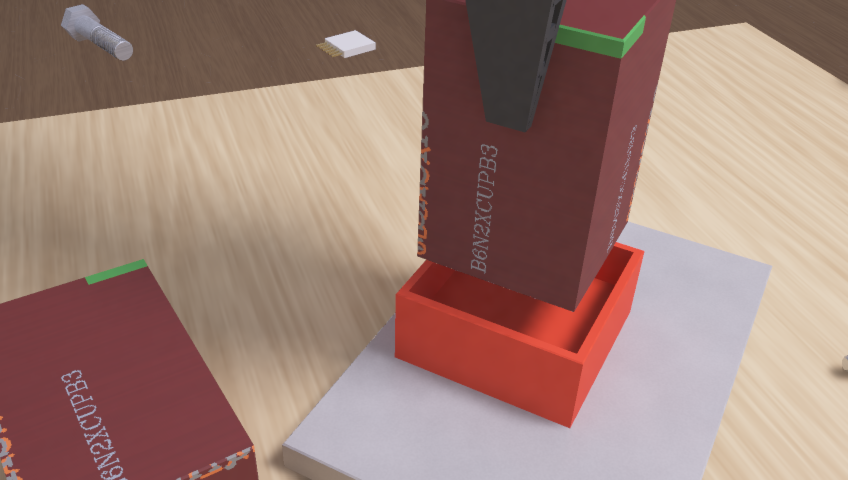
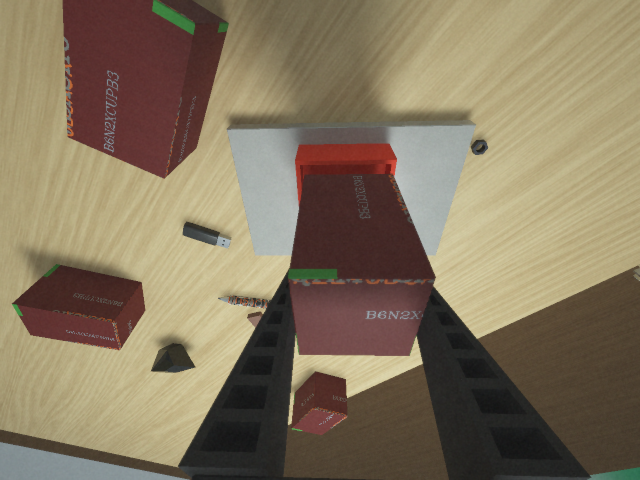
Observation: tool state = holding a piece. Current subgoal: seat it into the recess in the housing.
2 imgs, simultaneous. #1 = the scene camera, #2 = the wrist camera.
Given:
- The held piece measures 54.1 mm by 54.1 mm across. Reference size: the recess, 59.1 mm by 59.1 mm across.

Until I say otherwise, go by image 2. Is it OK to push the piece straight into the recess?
Yes. It's lined up and straight, so slide it straight in.
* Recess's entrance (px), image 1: [525, 270]
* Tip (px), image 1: [525, 240]
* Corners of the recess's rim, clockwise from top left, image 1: [483, 204], [633, 252], [577, 354], [408, 291]
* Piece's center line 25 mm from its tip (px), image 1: [534, 177]
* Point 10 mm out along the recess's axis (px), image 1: [528, 247]
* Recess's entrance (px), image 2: [344, 204]
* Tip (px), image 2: [346, 211]
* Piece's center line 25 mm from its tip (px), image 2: [348, 233]
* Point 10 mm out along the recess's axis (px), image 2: [344, 211]
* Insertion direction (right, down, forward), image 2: [0.03, -0.62, 0.79]
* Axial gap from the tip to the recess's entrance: 11.9 mm
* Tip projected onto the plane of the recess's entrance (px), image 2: [345, 202]
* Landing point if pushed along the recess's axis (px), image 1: [522, 267]
